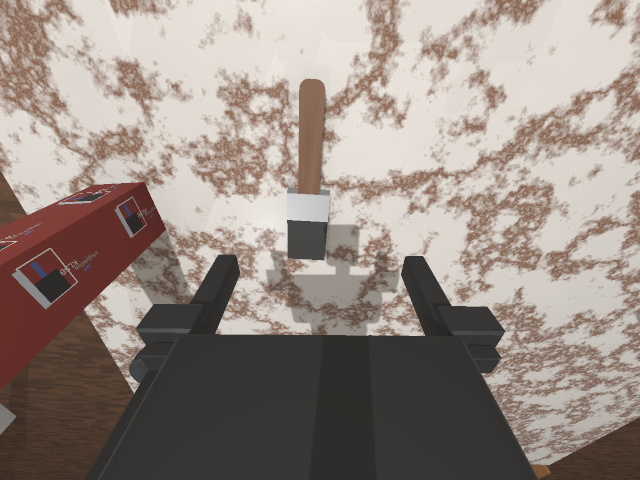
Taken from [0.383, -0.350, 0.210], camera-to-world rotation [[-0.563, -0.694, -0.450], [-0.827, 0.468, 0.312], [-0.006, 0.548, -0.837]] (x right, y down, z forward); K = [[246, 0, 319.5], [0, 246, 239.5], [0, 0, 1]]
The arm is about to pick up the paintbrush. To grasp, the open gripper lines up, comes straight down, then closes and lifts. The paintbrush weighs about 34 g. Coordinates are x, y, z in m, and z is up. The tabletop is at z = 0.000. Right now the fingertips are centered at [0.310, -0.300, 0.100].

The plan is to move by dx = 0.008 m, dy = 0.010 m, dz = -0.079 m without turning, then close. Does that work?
No.

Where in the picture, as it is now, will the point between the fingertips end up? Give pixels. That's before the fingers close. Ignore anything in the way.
[305, 204]

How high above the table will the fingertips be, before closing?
0.021 m
